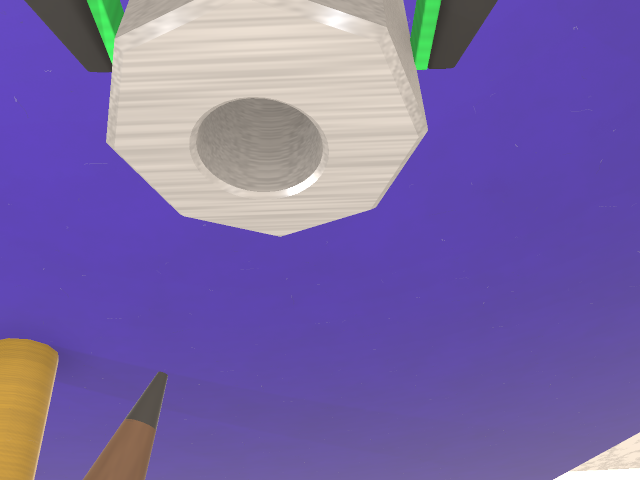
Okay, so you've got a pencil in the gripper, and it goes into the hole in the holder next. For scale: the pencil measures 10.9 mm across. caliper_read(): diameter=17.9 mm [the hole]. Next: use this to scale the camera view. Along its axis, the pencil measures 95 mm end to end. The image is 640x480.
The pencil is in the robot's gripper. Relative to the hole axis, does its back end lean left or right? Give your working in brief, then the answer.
Leading end at (162, 374)
10 mm back along its center line: (119, 472)
If it were straight, that would be at (145, 475)
The difference has a component of 27.2 px left
At about 11.2 px/mm, that's 27.2 / 11.2 = 2.4 mm
Its back end leans asin(2.4 / 10) = 14° that way, so its leading end points right
Final answer: Left
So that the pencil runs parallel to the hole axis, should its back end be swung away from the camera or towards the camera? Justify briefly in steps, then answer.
If it were straight, the pencil would be seen about 67° from end-on
It's seen about 72° from end-on
Its back end leans 72 - 67 = 5° away from the camera, so its leading end points towards the camera
Final answer: Towards
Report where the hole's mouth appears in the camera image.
(259, 153)
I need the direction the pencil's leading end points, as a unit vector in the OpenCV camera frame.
[0.24, -0.78, 0.58]
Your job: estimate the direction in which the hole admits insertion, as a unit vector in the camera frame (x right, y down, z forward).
[-0.01, -0.79, 0.61]
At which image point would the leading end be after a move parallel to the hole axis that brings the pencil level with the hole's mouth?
(201, 150)
